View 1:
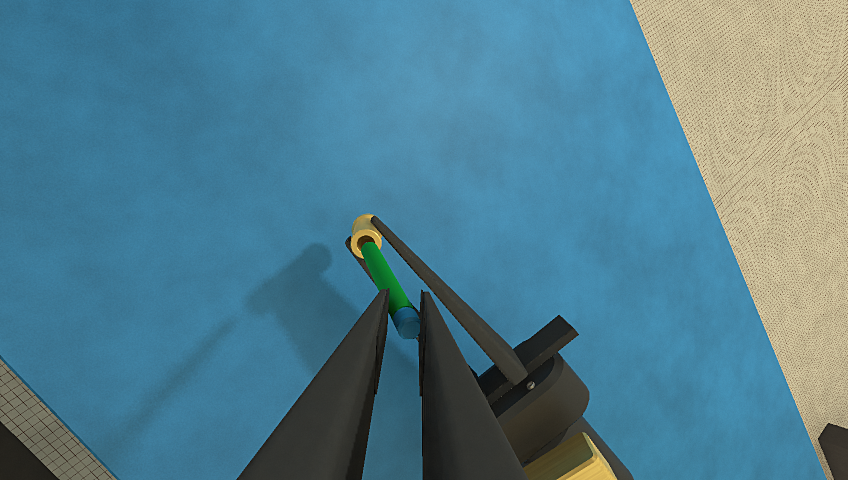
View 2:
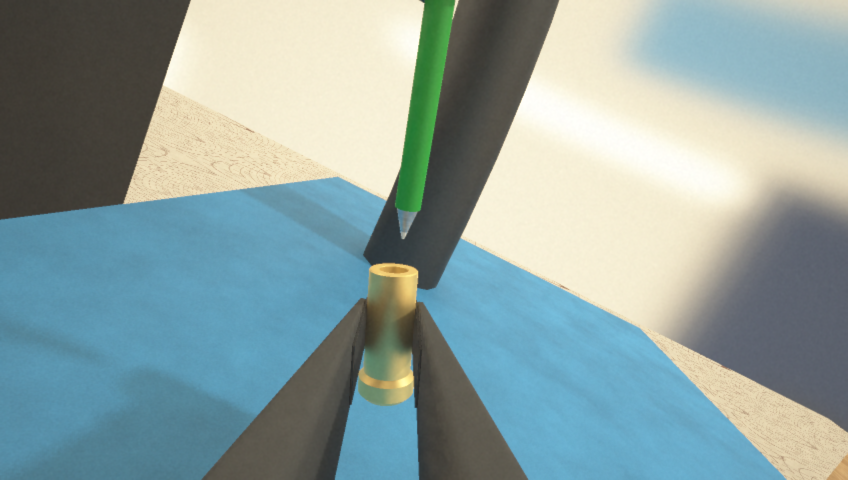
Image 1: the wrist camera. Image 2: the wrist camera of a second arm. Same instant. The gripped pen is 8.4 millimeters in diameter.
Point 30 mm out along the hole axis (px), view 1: (364, 259)
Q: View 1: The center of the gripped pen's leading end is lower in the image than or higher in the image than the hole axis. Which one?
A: Higher
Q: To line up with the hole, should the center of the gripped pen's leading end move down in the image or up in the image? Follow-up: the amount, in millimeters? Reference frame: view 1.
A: Down, 3.1 mm
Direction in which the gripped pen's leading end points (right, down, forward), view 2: [-0.16, 0.92, 0.36]
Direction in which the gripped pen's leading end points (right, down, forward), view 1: [-0.29, -0.30, 0.91]
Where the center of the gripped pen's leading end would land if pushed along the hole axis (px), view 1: (366, 238)
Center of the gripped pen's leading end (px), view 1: (366, 243)
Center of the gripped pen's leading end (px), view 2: (402, 238)
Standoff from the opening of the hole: 10.2 mm
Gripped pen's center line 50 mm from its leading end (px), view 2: (427, 81)
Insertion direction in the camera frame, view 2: [-0.08, 0.98, 0.17]
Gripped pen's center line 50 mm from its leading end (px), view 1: (386, 282)
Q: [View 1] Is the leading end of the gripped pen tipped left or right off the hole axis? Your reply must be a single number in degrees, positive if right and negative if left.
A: -11
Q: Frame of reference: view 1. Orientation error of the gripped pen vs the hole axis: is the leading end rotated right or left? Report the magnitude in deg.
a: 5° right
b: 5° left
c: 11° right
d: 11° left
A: d
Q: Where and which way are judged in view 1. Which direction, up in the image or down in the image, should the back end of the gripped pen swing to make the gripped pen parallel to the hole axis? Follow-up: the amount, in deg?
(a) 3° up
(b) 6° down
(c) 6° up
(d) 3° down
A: c
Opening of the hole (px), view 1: (365, 244)
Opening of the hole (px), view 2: (393, 269)
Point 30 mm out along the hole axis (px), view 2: (400, 178)
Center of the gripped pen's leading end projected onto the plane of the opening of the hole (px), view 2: (400, 268)
